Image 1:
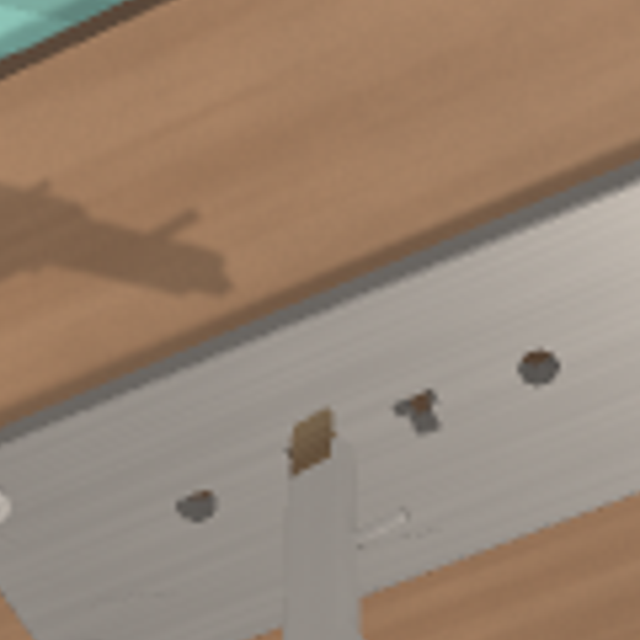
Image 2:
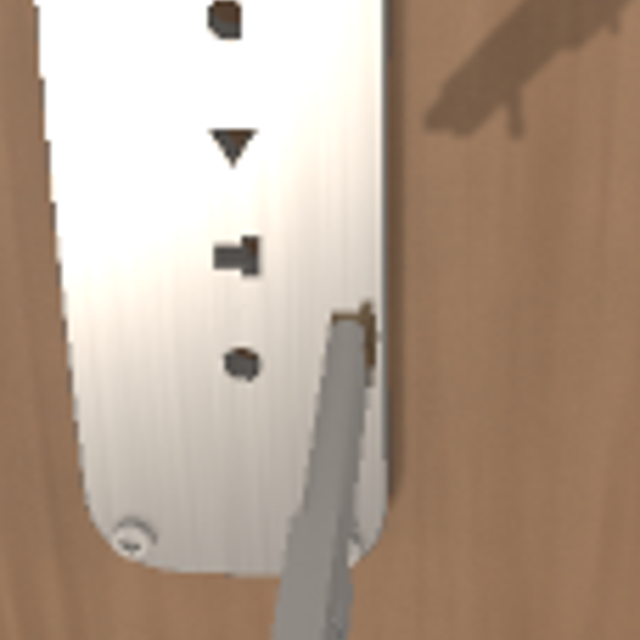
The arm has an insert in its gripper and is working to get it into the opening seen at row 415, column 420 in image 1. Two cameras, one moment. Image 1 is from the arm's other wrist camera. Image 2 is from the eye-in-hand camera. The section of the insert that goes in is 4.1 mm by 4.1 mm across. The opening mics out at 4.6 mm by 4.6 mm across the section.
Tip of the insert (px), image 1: [321, 430]
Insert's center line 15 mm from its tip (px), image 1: [321, 520]
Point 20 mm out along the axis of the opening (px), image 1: [428, 523]
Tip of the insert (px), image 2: [354, 319]
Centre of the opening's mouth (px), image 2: [237, 257]
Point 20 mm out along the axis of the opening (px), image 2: [210, 361]
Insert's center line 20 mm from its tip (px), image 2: [337, 443]
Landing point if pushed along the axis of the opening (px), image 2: [368, 219]
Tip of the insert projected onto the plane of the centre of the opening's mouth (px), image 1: [322, 329]

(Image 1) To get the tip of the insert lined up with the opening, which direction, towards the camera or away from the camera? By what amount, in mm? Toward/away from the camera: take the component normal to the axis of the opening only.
11 mm away

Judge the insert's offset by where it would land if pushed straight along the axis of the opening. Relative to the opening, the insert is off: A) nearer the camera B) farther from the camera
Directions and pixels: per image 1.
A

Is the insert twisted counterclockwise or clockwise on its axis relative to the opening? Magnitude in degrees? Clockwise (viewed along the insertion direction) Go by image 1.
Hard to tell from this view: somewhere between 6.0 degrees clockwise and 29.0 degrees counterclockwise. I'd look again from closer, or from another side.

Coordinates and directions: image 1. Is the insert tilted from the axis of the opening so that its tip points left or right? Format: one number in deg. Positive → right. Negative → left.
-0.1

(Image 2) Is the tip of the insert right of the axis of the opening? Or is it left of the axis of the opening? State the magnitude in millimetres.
13 mm right

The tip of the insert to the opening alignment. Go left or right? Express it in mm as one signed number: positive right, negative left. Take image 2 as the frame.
-13

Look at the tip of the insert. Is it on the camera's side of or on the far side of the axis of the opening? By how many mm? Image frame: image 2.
8 mm to the camera's side

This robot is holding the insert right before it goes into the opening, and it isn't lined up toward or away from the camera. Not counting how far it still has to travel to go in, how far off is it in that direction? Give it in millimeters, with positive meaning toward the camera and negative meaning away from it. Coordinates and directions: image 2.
+8 mm

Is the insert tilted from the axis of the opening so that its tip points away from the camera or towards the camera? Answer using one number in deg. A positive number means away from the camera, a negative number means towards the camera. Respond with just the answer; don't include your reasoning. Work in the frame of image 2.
-0.1
